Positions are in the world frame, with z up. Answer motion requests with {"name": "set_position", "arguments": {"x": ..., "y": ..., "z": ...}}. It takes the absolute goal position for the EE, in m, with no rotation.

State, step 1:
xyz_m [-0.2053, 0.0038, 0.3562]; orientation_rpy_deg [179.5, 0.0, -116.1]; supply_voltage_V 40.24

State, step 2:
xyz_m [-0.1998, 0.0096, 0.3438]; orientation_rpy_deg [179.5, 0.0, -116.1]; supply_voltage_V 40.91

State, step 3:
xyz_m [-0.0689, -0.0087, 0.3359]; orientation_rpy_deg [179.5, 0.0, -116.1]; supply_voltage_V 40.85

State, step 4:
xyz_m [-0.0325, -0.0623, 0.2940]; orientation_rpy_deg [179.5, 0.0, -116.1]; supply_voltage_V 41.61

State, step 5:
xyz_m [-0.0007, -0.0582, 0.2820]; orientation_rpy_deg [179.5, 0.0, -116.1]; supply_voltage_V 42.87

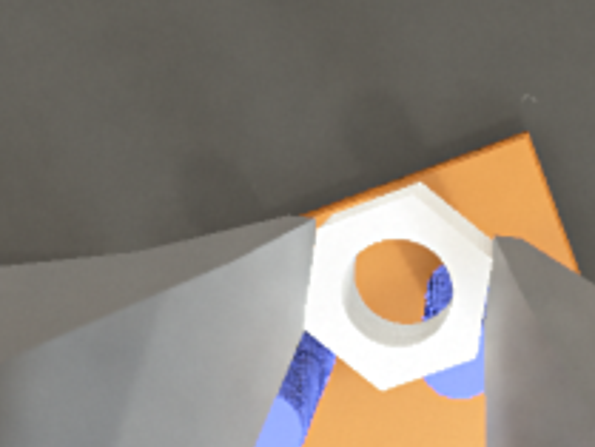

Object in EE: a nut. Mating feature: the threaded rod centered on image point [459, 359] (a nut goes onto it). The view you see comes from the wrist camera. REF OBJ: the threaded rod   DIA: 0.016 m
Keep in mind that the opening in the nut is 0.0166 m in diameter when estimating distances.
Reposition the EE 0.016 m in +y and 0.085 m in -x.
{"name": "set_position", "arguments": {"x": -0.0857, "y": -0.0422, "z": 0.2820}}
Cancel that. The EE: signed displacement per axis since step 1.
[0.2046, -0.0620, -0.0742]
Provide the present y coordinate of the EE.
-0.0582 m
